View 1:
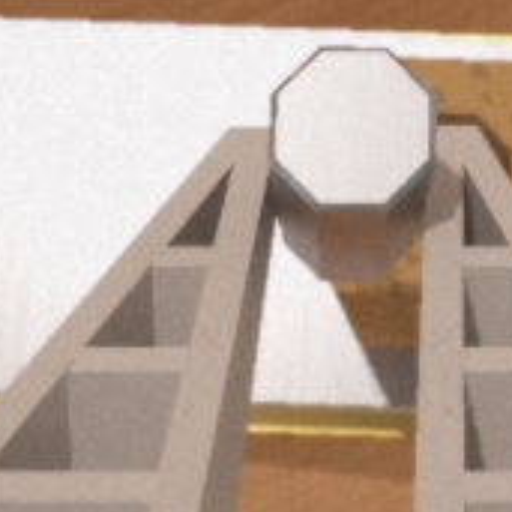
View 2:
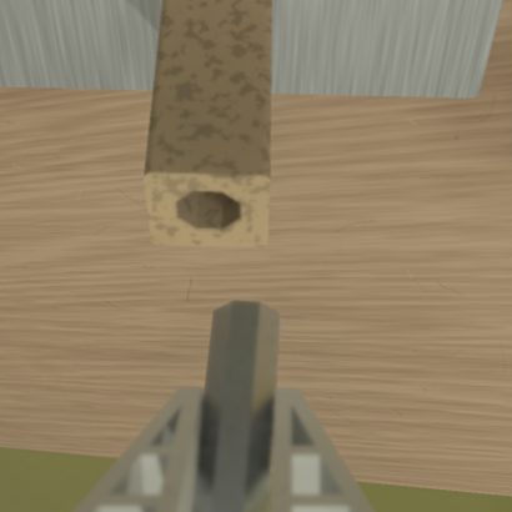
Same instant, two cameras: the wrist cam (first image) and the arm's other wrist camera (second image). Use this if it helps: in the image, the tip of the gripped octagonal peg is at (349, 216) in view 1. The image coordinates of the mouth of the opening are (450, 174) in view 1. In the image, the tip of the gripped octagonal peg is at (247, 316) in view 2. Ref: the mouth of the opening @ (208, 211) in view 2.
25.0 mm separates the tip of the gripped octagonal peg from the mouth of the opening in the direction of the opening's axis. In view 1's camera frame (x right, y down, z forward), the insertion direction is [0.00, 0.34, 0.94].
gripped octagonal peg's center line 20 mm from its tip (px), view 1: (351, 171)
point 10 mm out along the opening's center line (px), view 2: (205, 260)
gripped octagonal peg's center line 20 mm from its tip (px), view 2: (236, 440)
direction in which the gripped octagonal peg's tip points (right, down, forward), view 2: [0.05, -0.80, 0.60]
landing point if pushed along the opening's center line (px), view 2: (251, 185)
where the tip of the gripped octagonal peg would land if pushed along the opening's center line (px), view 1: (362, 259)
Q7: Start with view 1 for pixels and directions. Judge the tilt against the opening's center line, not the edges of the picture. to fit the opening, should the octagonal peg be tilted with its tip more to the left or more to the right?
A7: right
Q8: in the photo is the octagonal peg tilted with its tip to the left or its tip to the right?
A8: left
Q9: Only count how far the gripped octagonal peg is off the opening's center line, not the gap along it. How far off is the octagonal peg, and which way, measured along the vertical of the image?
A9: 7.3 mm toward the bottom
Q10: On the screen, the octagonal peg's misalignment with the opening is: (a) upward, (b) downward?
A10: (b) downward
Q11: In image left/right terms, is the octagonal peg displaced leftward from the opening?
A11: Yes
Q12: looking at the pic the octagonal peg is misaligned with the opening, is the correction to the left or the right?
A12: to the right
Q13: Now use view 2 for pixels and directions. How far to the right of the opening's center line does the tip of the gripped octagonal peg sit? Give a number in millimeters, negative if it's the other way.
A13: 6.9
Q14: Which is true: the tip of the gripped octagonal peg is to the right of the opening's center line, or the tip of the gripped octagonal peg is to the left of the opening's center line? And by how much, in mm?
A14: 6.9 mm right
